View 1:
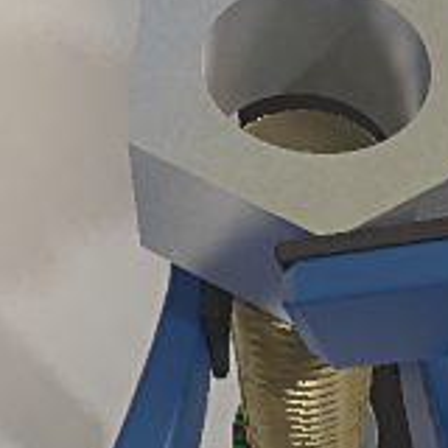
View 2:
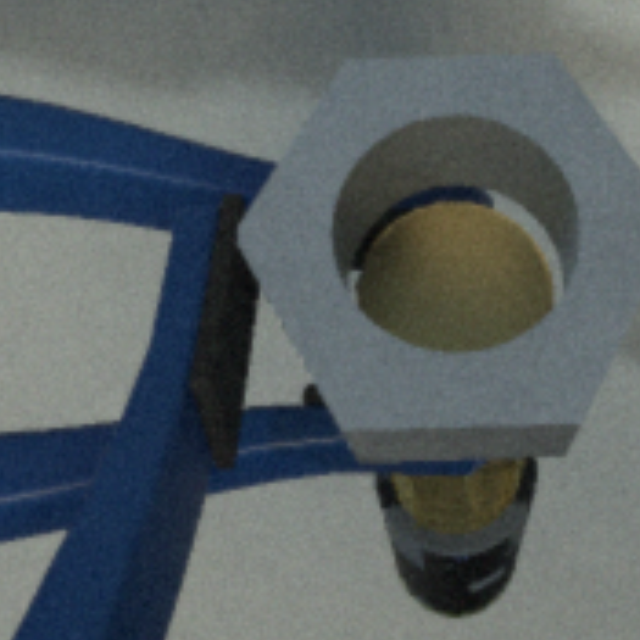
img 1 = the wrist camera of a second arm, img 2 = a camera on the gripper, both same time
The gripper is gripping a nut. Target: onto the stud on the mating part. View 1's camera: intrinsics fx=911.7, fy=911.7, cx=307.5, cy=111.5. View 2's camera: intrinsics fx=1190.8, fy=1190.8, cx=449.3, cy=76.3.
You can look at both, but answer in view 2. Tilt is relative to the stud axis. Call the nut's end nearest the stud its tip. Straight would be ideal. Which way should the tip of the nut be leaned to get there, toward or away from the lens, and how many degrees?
Toward the lens, 4.5°
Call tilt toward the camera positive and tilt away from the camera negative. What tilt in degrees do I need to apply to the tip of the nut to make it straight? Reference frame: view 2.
+4.5°
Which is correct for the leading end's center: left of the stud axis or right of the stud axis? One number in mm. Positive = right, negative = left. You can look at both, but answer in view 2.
0.1
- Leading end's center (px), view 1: (303, 169)
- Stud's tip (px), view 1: (302, 177)
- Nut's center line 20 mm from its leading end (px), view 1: (316, 63)
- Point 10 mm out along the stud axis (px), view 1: (302, 129)
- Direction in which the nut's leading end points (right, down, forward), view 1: [-0.08, 0.62, 0.78]
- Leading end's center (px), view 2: (456, 286)
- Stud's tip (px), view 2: (455, 290)
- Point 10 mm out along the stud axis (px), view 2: (455, 258)
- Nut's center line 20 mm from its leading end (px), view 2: (456, 229)
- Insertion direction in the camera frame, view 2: [0.00, 0.51, 0.86]
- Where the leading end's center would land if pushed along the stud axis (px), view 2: (456, 291)
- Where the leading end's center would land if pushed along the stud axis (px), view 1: (303, 176)
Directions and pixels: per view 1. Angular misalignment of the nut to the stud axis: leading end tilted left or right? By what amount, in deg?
Left, 4.5°
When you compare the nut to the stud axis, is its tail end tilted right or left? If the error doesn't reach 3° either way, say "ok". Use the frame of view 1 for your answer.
Right
